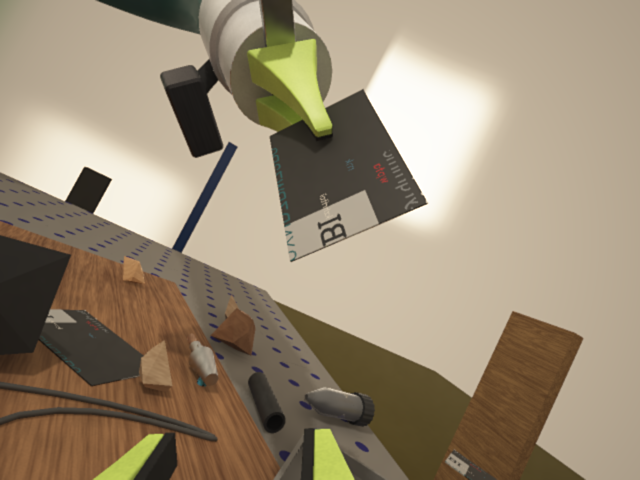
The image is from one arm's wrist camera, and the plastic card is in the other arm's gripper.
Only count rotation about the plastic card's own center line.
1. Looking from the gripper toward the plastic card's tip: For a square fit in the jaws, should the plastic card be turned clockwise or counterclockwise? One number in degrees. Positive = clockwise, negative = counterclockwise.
-21.2

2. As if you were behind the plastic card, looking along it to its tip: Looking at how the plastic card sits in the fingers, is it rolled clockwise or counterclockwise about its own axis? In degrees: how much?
Clockwise, 21.2°

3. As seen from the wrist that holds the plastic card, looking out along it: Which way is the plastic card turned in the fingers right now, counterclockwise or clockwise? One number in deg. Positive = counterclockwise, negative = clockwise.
-21.2
